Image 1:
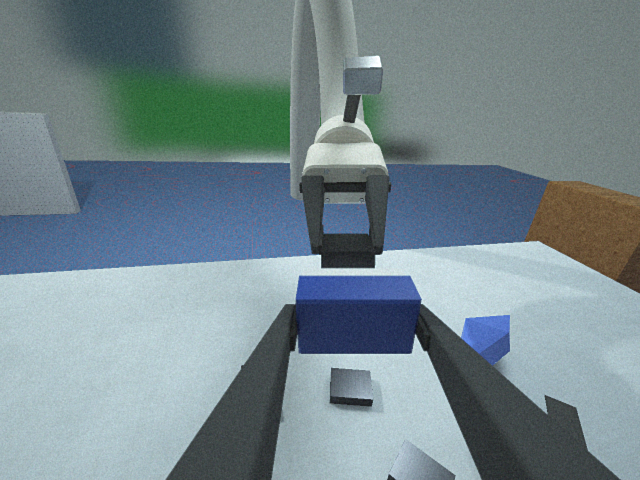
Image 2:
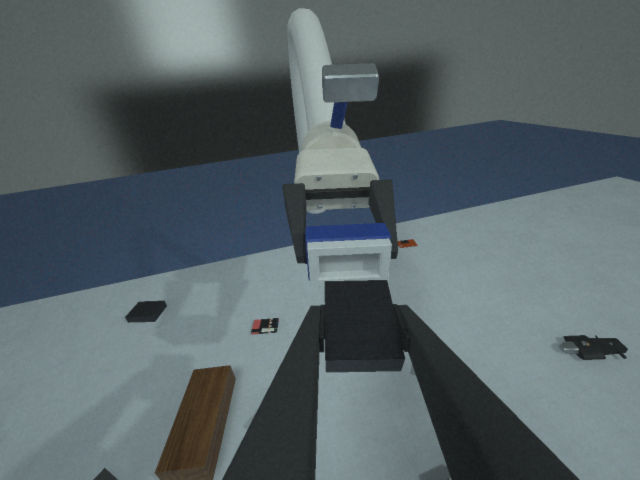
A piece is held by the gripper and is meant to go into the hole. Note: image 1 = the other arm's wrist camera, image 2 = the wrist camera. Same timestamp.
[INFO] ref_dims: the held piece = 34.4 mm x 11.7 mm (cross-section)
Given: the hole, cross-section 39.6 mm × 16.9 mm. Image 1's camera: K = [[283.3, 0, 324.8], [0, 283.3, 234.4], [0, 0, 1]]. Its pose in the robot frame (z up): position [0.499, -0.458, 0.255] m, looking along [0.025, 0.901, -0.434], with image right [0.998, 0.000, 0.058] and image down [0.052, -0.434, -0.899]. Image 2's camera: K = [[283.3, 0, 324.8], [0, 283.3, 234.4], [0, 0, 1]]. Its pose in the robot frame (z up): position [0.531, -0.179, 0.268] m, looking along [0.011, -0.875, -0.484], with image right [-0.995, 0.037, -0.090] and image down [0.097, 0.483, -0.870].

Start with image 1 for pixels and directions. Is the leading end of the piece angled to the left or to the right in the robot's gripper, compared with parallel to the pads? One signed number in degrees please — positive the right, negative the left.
+1

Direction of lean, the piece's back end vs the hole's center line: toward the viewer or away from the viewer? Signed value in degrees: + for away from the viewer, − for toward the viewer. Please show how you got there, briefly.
Leading end at (348, 260)
30 mm back along its center line: (346, 246)
If it were straight, that would be at (345, 239)
The difference has a component of 6.9 px away from the viewer
At about 1.21 px/mm, that's 6.9 / 1.21 = 5.7 mm
Its back end leans asin(5.7 / 30) = 11° that way, so its leading end points toward the viewer
Final answer: +11

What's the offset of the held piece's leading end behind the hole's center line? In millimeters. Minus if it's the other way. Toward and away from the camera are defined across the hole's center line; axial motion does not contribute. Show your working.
Image 1: leading end at (348, 260), hole at (351, 291)
Image 2: leading end at (355, 287), hole at (349, 266)
Let g be the gap along the axis, d the offset away from image 1's camera, and s the offset to the right in image 1
s ≈ 0.4 mm
In image 1 it looks 19.4 mm out along the axis: 0.61 g - 0.8 d = 19.4
In image 2 it looks 11.8 mm out along the axis: 0.59 g + 0.77 d - 0.25 s = 11.8
Solving: g = 26.0 mm, d = -4.4 mm
Final answer: -4.4
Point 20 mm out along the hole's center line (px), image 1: (349, 271)
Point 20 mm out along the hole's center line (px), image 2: (353, 286)
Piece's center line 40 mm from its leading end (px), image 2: (363, 356)
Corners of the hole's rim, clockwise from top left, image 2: (318, 257), (380, 254), (379, 275), (319, 278)
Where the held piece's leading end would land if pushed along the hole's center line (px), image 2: (350, 261)
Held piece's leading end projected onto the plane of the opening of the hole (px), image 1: (351, 284)
